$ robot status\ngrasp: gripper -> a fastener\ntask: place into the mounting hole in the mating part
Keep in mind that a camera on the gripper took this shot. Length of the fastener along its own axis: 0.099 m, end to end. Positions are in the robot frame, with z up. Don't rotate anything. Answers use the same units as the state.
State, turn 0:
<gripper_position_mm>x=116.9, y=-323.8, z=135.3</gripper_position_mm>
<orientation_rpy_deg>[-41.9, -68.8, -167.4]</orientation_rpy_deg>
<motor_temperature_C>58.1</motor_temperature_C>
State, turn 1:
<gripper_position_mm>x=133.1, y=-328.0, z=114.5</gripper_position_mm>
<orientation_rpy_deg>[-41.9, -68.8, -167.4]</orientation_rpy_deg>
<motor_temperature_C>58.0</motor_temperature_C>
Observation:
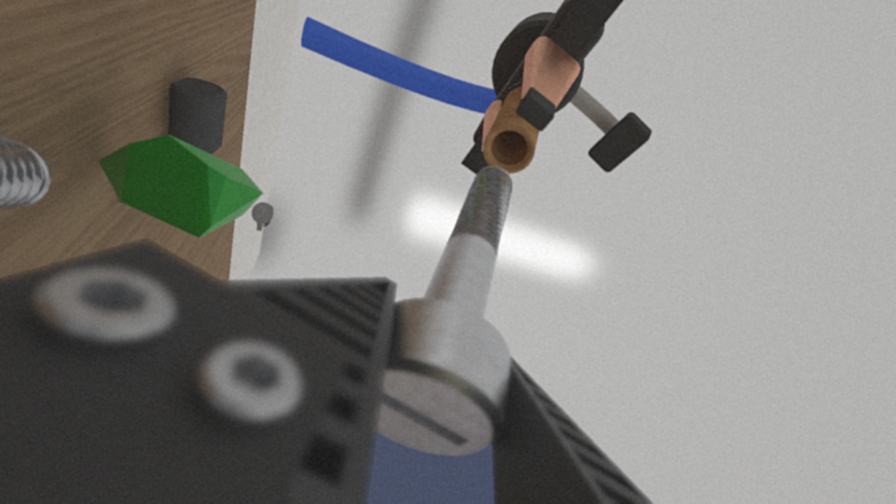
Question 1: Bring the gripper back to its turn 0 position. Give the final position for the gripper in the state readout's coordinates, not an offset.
x=116.9, y=-323.8, z=135.3
